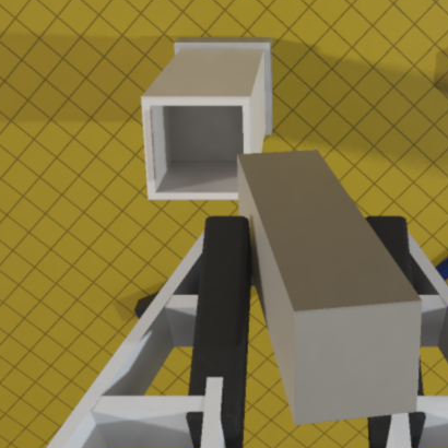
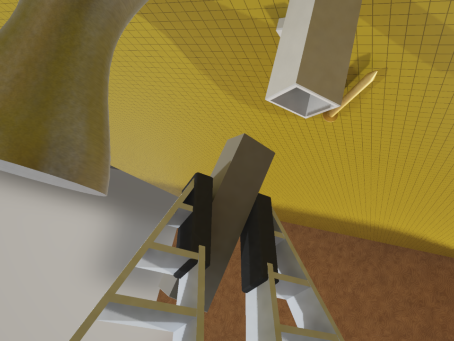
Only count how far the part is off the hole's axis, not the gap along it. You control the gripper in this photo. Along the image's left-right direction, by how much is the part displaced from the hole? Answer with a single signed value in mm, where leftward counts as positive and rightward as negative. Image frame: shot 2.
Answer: +15.4 mm
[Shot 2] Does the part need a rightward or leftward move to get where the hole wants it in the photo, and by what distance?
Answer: Rightward, 15.4 mm
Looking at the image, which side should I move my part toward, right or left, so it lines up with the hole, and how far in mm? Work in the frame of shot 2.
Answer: Right, 15.4 mm
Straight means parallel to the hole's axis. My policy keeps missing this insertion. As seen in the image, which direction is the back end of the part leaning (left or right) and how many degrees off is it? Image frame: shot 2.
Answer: Left, 9 degrees
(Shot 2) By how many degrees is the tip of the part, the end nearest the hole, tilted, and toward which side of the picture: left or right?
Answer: 9° to the right
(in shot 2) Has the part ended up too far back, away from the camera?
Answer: No
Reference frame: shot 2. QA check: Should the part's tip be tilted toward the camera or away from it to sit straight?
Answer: The tip should be tilted 5° toward the camera.
